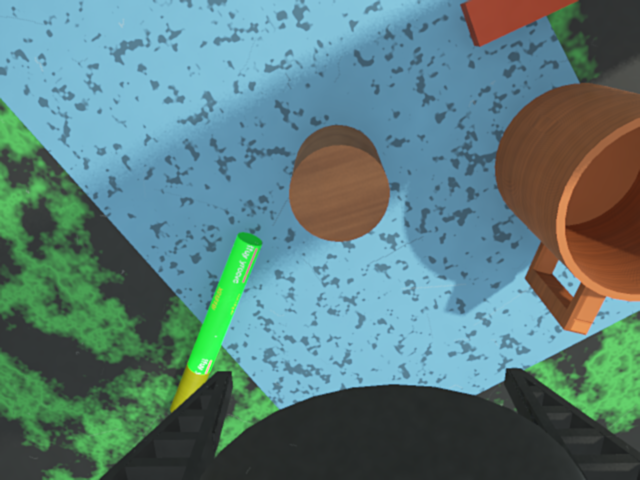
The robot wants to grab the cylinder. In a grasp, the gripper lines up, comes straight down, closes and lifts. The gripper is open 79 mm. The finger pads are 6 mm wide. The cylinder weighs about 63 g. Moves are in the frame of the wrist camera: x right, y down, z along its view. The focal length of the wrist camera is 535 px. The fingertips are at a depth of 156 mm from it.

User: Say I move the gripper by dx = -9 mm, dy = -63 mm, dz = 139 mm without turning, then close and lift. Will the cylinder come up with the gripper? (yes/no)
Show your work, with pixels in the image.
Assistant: Open fingertips: (257, 199) and (400, 196)
Their height above the table: 25 mm
Way in: clear.
The fingers overlap it by 28 mm from their tips.
Width at the pads: 46 mm
Once gripped, the pads press on it about 15° from head-on.
Weight: about 63 g
Center of mass: (338, 180), 11 mm horizontally from the middle of where it's gripped
The pads can hold that.
Answer: yes

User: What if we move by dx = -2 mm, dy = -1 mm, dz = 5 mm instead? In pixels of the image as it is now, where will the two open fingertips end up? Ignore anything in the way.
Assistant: (229, 371) and (491, 368)

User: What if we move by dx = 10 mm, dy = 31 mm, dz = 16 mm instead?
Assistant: (271, 461) and (518, 459)

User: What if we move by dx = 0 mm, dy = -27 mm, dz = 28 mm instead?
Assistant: (245, 278) and (476, 275)

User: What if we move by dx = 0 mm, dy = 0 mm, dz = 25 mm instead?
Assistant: (244, 359) and (479, 357)

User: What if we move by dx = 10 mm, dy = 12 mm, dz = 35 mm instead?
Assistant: (275, 388) and (498, 386)

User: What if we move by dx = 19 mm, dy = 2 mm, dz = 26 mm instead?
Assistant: (299, 365) and (533, 362)

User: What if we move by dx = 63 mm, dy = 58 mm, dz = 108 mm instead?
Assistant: (395, 438) and (556, 437)
